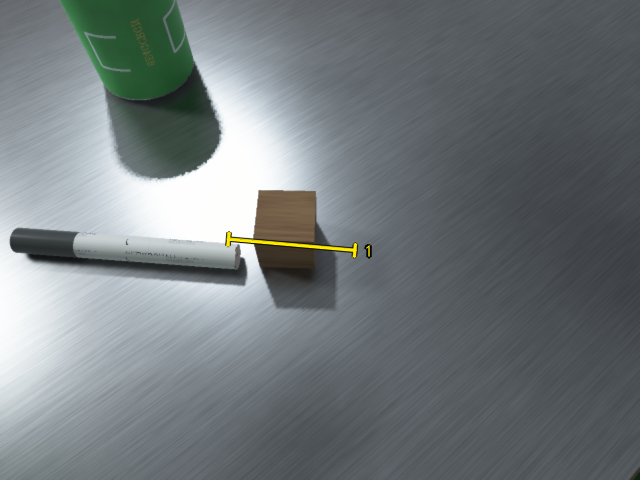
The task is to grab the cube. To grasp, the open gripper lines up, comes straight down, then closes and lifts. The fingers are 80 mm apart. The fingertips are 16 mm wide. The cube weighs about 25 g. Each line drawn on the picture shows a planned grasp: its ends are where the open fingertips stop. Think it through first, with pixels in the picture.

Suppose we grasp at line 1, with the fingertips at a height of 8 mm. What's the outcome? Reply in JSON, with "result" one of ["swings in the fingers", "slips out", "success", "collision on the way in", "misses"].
Open fingertips: (228, 239) and (354, 250)
Way in: a finger hits the marker at (224, 243).
Answer: {"result": "collision on the way in"}
